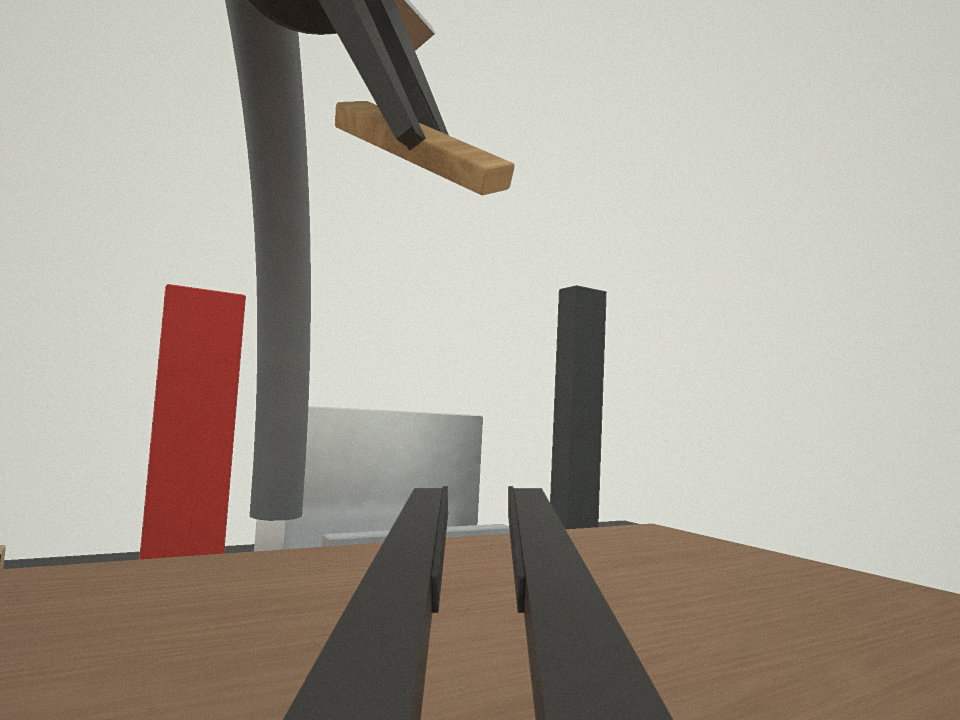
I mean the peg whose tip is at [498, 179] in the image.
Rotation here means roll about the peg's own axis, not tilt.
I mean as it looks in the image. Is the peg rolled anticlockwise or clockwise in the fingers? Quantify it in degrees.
29 deg anticlockwise
